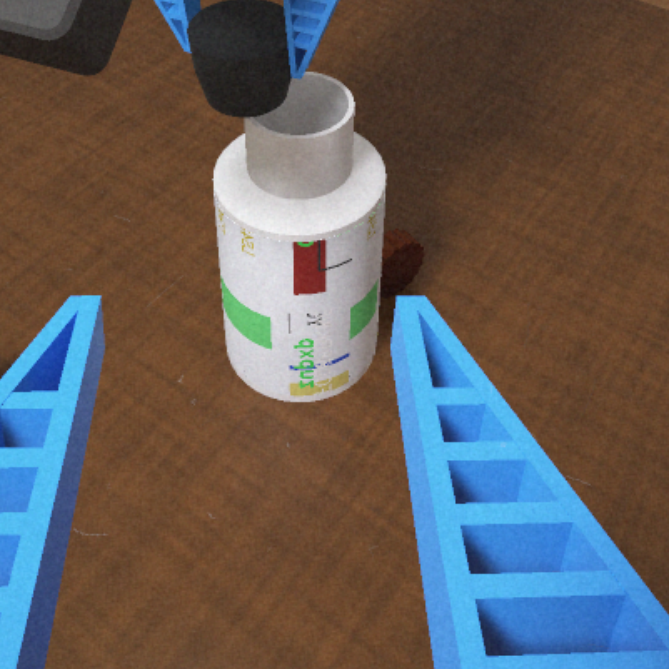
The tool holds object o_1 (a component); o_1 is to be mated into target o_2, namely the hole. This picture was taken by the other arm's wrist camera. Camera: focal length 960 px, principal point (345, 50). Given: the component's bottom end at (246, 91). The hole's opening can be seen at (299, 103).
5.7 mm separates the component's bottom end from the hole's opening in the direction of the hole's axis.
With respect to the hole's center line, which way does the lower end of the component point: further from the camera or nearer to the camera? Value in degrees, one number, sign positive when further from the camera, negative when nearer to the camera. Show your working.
If it were straight, the component would be seen about 53° from end-on
It's seen about 52° from end-on
Its rear end leans 53 - 52 = 1° nearer to the camera, so its lower end points further from the camera
Answer: 1

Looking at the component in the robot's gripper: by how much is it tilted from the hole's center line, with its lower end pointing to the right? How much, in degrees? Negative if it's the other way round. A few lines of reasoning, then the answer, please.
Lower end at (246, 91)
20 mm back along its center line: (243, 42)
If it were straight, that would be at (244, 41)
The difference has a component of 0.2 px to the left
At about 3.13 px/mm, that's 0.2 / 3.13 = 0.1 mm
Its rear end leans asin(0.1 / 20) = 0° that way
Answer: 0

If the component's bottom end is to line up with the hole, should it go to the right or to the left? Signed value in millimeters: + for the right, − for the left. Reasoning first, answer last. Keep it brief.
Lower end at (246, 91), hole at (299, 103)
Gap along the axis ≈ 5.7 mm
Pushed straight in, it lands at (247, 105)
Its miss has a component of 51.7 px to the left
Scale that way ≈ 2.98 px/mm
Offset = 51.7 / 2.98 = 17.3 mm
Answer: 17.3

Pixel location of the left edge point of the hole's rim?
(249, 105)

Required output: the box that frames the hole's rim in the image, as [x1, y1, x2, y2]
[249, 74, 348, 135]

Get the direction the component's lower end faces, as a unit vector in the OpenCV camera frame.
[-0.01, 0.82, 0.58]

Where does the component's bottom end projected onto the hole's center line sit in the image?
(298, 89)

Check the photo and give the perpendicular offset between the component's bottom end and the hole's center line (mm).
17.4 mm
